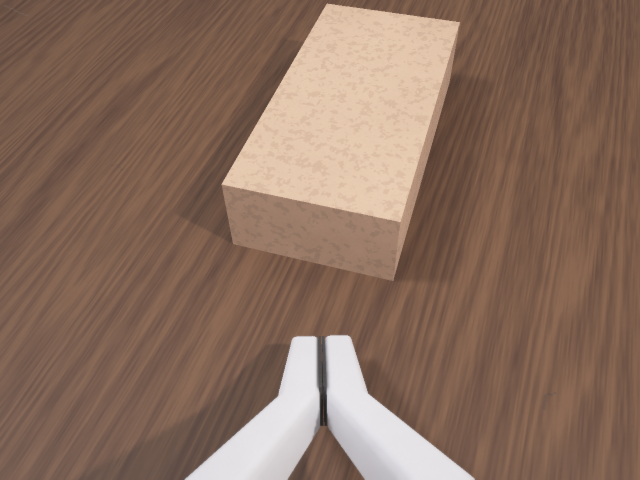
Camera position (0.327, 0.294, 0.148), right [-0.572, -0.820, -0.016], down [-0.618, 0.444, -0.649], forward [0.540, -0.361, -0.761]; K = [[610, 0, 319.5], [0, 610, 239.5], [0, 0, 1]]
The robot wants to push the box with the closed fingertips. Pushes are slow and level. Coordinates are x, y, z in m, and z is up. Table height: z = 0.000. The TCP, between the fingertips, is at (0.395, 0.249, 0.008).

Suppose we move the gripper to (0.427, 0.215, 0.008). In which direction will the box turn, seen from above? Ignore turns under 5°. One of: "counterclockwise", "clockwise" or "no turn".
no turn

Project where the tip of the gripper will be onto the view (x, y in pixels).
(352, 221)

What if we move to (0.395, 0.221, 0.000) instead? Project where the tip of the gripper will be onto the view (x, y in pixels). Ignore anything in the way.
(403, 316)
